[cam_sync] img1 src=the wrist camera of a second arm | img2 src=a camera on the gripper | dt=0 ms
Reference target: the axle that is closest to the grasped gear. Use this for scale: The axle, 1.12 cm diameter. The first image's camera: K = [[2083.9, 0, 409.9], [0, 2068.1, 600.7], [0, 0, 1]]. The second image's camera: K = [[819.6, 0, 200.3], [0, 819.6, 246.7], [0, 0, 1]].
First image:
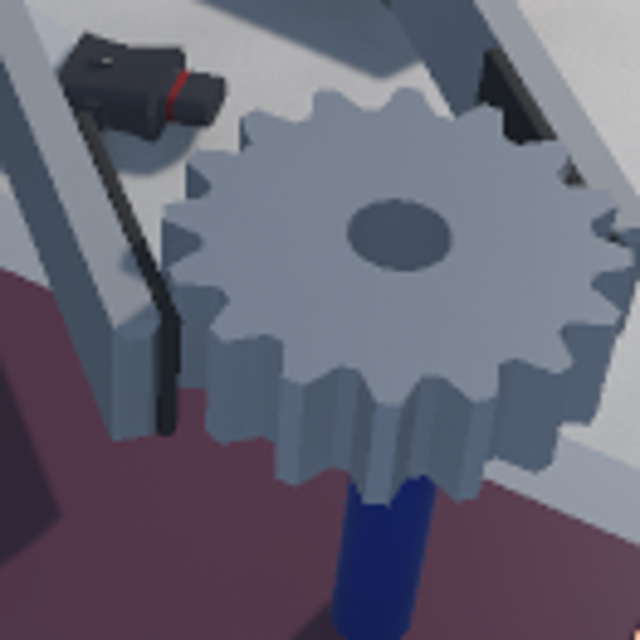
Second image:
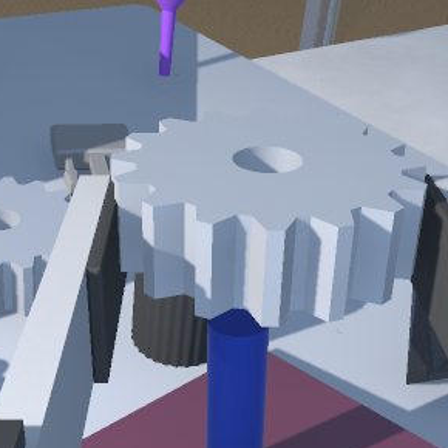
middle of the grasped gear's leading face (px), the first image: (387, 337)
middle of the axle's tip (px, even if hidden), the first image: (403, 421)
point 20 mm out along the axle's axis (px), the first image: (423, 303)
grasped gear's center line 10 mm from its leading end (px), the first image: (395, 272)
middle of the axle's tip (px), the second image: (238, 320)
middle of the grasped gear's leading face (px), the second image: (262, 243)
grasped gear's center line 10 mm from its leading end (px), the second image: (265, 190)
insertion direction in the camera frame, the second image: [0.00, 0.89, 0.45]
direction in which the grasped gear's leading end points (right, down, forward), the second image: [-0.01, 0.88, 0.47]
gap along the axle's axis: 15 mm
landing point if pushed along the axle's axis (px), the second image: (259, 320)
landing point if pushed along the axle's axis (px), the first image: (374, 427)
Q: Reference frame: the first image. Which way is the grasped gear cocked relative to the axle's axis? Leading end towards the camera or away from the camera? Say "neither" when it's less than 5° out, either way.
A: neither
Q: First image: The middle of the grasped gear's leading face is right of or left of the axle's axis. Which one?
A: left
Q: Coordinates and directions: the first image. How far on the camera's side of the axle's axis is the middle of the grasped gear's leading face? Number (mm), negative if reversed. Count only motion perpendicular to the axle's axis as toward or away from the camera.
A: 2
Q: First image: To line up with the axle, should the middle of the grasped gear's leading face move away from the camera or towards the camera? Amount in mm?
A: 2 mm away
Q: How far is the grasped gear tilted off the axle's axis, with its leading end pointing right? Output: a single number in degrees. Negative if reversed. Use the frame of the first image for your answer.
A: 1
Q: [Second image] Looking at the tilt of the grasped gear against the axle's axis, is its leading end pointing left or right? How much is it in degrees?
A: 1° left
